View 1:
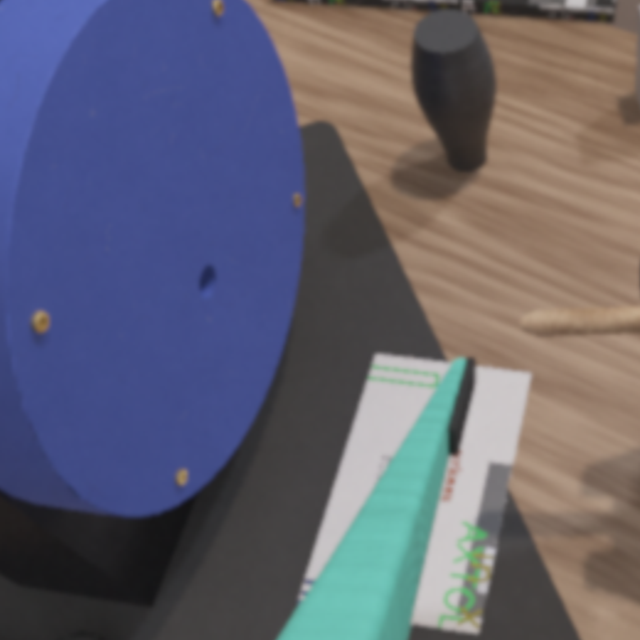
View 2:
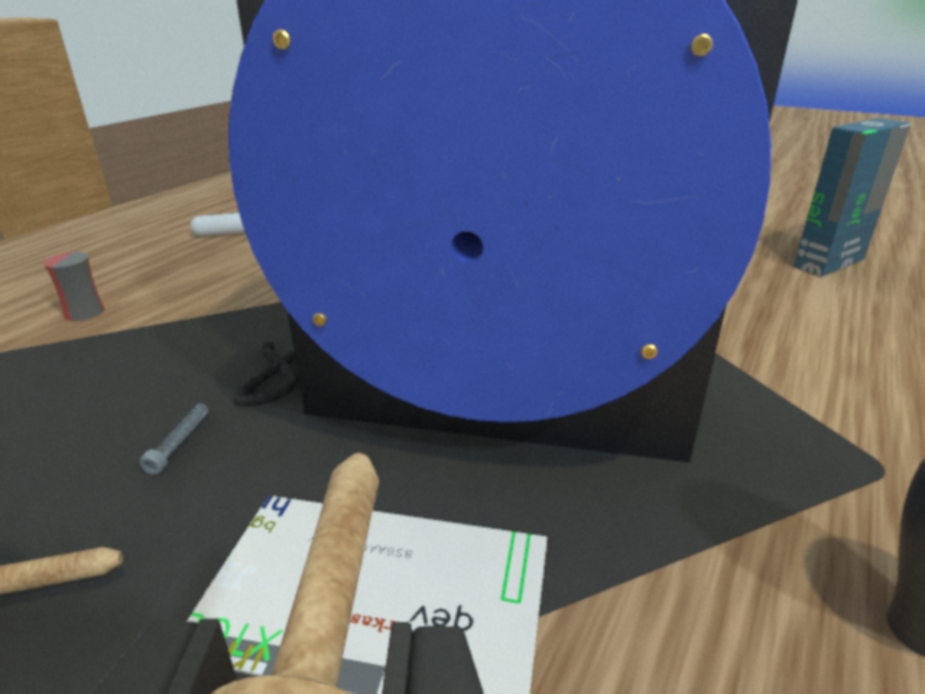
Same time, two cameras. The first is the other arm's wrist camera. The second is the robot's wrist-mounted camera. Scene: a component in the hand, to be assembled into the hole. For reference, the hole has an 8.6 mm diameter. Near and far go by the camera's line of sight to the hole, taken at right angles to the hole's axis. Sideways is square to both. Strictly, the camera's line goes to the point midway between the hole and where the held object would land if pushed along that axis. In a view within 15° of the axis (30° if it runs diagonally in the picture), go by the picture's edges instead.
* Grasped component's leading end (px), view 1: (521, 324)
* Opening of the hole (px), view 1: (207, 281)
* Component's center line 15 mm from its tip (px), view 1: (580, 322)
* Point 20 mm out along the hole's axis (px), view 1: (280, 290)
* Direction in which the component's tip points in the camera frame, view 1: [-1.00, 0.04, 0.03]
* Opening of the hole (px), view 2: (467, 246)
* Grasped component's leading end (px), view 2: (359, 461)
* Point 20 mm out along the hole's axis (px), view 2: (450, 278)
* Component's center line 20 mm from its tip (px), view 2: (332, 568)
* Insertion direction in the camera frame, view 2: [0.20, -0.50, 0.84]
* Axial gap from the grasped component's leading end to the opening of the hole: 83 mm
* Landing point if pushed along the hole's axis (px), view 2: (466, 254)
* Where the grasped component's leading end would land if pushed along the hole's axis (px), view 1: (210, 286)
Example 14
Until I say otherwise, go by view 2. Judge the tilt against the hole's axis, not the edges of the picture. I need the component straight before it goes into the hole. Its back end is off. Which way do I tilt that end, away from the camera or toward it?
Away from the camera.
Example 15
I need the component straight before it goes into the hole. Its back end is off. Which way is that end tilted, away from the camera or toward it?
Toward the camera.
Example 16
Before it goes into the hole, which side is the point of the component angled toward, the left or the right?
It's angled toward the left.
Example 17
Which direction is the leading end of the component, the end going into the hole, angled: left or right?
left
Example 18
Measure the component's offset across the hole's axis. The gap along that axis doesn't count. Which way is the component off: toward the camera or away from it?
Away from the camera, 2 mm.
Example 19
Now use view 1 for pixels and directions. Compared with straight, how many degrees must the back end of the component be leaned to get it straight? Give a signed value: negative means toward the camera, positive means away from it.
-5°
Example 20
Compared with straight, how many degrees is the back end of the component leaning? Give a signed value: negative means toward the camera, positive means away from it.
+5°
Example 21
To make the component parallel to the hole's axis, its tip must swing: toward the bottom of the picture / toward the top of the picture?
Up
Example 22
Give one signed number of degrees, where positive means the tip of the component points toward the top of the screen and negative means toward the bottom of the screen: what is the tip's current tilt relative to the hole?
-9
